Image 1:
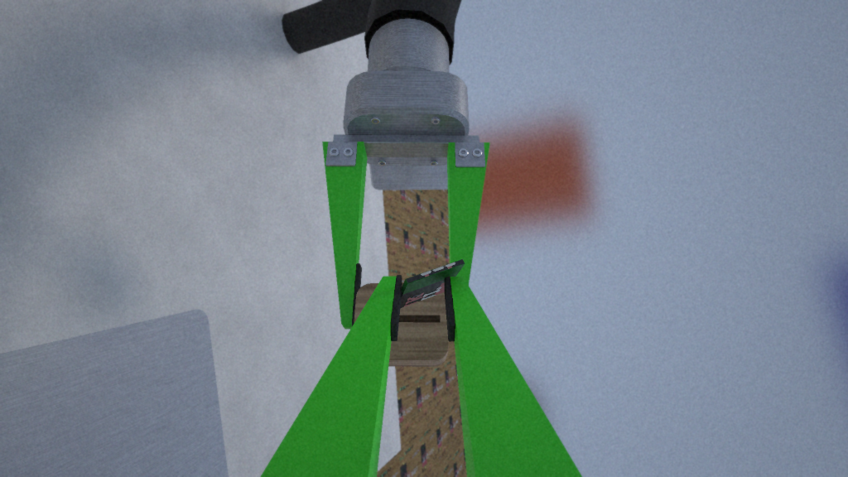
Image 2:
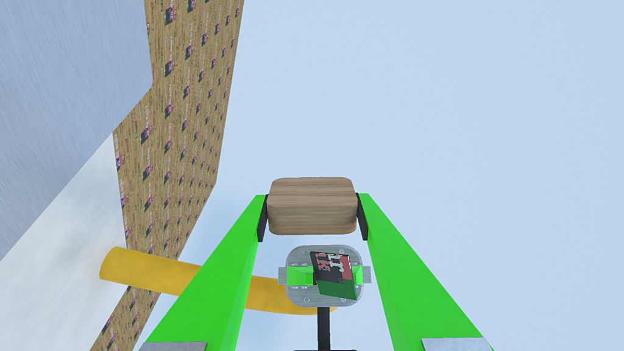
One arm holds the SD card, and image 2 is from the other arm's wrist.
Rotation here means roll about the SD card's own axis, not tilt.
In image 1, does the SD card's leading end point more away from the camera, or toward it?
Away
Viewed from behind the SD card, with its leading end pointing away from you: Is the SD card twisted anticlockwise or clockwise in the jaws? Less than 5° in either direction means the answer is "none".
Anticlockwise
